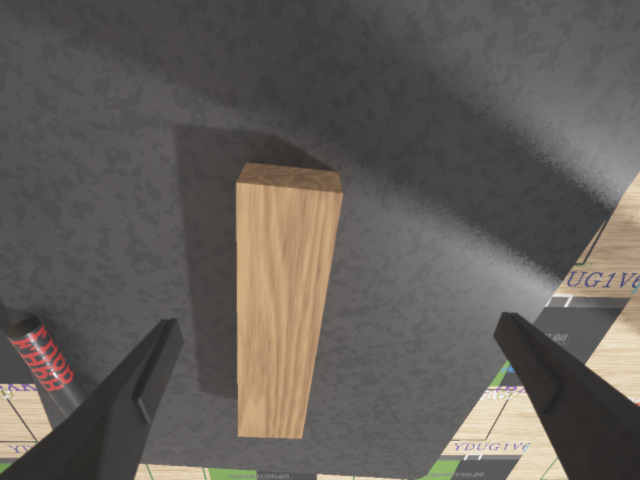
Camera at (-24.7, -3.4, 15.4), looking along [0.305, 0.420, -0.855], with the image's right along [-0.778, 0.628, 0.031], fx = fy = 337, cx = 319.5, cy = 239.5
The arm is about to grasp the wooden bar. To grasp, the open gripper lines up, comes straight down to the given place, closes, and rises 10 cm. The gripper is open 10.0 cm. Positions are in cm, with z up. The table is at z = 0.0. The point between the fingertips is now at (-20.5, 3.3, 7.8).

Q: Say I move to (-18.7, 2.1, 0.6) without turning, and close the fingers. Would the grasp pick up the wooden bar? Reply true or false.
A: true

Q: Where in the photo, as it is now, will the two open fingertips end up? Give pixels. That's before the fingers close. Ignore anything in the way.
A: (186, 226) and (386, 224)

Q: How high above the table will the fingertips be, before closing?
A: 0.6 cm
